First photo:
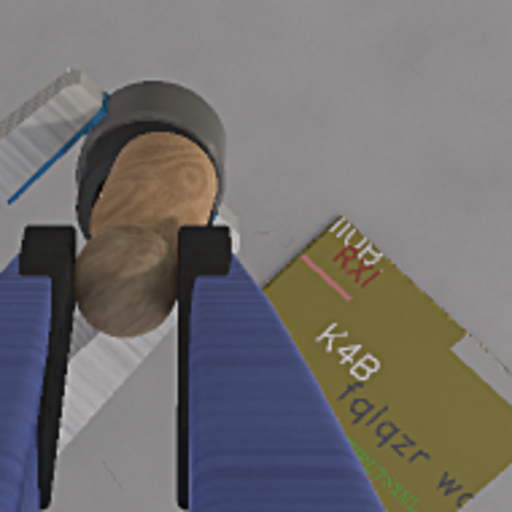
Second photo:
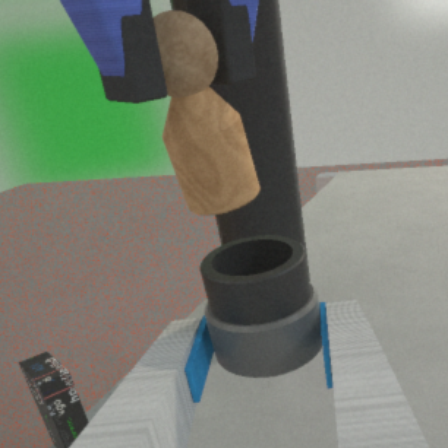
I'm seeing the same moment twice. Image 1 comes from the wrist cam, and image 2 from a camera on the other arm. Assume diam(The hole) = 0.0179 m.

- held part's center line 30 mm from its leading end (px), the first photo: (125, 283)
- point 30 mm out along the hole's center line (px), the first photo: (126, 317)
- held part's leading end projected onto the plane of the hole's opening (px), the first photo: (169, 149)
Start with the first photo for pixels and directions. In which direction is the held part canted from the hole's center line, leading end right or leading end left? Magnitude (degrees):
right, 6.3 degrees
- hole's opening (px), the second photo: (252, 256)
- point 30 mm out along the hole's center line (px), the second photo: (223, 110)
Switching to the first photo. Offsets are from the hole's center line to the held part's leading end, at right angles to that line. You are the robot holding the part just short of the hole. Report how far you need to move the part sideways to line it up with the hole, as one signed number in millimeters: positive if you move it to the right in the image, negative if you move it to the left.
-2 mm
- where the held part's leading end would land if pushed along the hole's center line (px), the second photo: (233, 239)
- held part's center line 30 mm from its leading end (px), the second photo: (177, 52)
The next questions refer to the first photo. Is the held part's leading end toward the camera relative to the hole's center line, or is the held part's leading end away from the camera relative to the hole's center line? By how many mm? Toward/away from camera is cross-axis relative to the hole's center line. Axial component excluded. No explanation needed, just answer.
toward, 12 mm
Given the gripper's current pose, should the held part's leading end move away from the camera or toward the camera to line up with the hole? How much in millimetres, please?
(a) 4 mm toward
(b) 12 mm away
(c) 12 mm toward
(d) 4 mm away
b
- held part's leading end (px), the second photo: (224, 198)
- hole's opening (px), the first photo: (144, 212)
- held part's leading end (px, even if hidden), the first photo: (165, 178)
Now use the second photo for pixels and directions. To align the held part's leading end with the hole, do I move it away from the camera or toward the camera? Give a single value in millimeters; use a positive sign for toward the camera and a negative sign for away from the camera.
12
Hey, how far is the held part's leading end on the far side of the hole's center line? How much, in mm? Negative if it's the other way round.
12
